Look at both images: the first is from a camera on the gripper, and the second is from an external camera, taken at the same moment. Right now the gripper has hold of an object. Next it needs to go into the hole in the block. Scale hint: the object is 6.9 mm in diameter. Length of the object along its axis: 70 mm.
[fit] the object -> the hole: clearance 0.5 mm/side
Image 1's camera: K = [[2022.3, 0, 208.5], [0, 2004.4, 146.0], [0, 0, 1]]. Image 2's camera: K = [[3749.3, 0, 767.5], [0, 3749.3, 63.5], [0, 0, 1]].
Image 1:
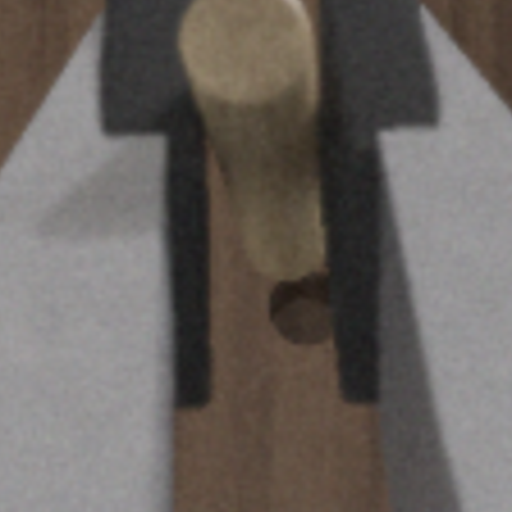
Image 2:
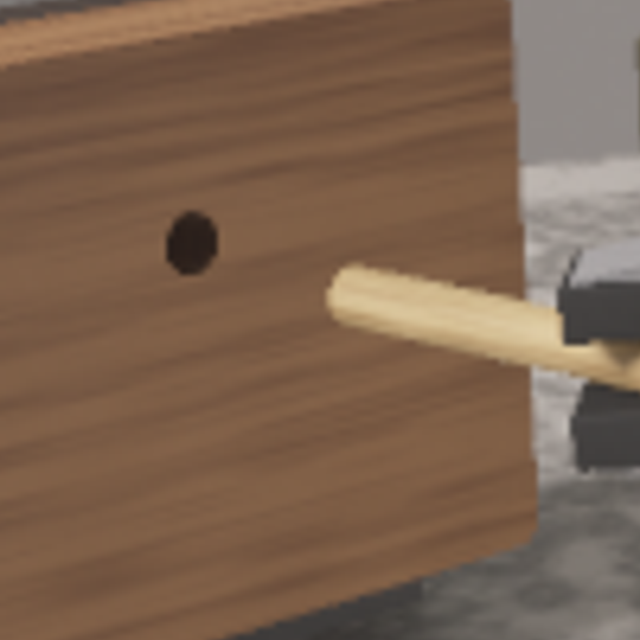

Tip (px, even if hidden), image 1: x=285, y=242
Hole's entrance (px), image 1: x=307, y=307
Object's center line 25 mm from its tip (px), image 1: x=275, y=191
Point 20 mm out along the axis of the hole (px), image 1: x=308, y=270
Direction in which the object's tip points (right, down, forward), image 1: [0.07, 0.20, 0.98]
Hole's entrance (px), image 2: x=192, y=243
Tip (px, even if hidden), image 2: x=349, y=294
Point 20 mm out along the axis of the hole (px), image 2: x=294, y=264
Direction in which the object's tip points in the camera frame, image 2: [-0.74, -0.11, 0.67]
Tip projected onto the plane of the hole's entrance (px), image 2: x=190, y=261
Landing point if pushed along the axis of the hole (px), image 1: x=286, y=303
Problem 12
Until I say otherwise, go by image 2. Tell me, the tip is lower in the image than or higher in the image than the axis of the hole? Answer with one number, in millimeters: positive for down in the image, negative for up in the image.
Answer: 2
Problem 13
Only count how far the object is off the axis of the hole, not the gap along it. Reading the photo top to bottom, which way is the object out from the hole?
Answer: Toward the bottom
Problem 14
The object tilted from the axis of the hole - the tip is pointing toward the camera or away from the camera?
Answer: Toward
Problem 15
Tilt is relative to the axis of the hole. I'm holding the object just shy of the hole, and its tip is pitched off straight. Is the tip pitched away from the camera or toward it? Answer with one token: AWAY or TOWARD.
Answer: TOWARD
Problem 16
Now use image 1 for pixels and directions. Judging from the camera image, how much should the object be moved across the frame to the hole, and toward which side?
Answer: 2 mm toward the right
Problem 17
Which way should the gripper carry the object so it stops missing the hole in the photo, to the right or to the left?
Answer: It should carry it to the right.
